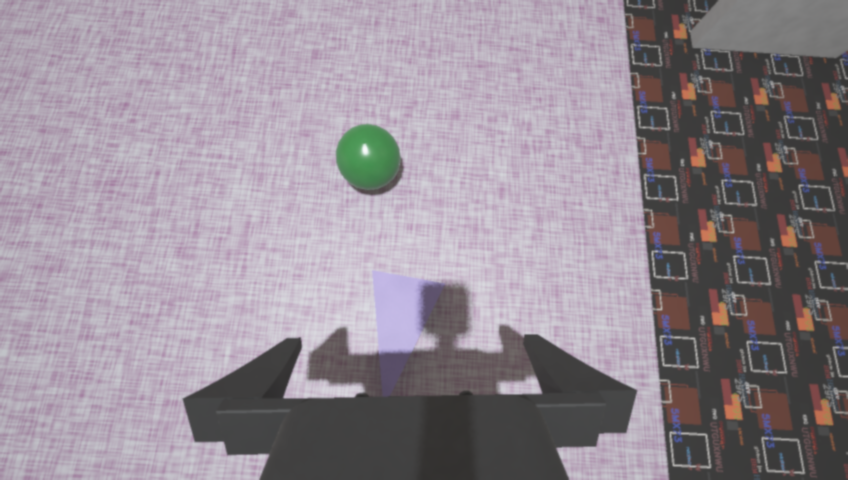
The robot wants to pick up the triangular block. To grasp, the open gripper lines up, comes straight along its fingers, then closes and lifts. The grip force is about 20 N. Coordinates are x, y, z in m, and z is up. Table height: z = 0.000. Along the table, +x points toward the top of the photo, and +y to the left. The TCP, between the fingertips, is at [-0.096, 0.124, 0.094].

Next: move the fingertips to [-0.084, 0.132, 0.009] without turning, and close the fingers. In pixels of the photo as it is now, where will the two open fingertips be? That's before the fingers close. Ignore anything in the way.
[328, 321] and [476, 319]

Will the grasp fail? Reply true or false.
false
